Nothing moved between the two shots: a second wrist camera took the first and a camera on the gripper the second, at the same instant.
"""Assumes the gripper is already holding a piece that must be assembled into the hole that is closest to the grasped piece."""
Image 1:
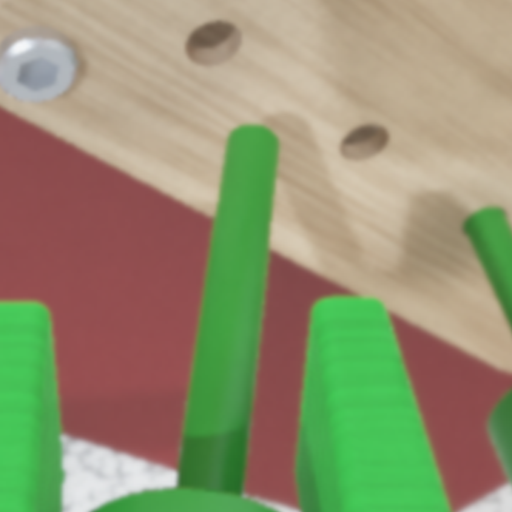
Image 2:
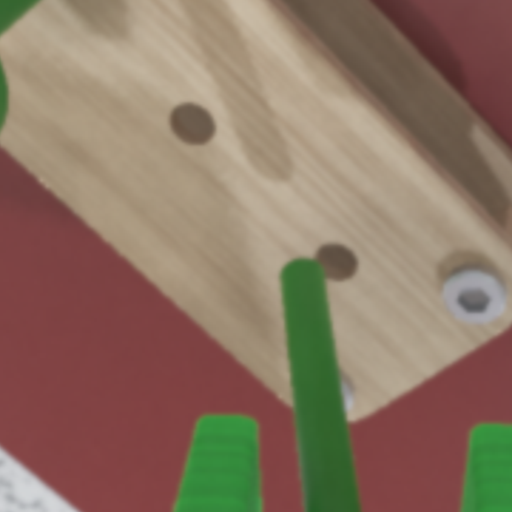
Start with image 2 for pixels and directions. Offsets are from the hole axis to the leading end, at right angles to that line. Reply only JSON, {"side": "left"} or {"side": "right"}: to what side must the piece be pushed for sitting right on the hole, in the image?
{"side": "right"}
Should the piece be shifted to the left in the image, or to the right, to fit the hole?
It should be shifted to the right.
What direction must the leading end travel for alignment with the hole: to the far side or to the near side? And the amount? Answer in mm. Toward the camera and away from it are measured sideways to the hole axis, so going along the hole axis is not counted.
far side, 3.0 mm
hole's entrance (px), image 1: (213, 43)
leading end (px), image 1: (253, 144)
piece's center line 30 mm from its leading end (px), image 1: (210, 478)
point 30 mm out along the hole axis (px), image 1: (317, 356)
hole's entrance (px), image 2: (335, 262)
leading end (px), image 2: (302, 275)
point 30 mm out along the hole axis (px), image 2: (250, 480)
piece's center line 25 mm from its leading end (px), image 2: (329, 486)
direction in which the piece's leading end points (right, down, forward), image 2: [-0.14, -0.57, 0.81]
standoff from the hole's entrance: 7.8 mm
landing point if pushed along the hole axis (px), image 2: (321, 229)
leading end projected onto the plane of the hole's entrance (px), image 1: (230, 76)
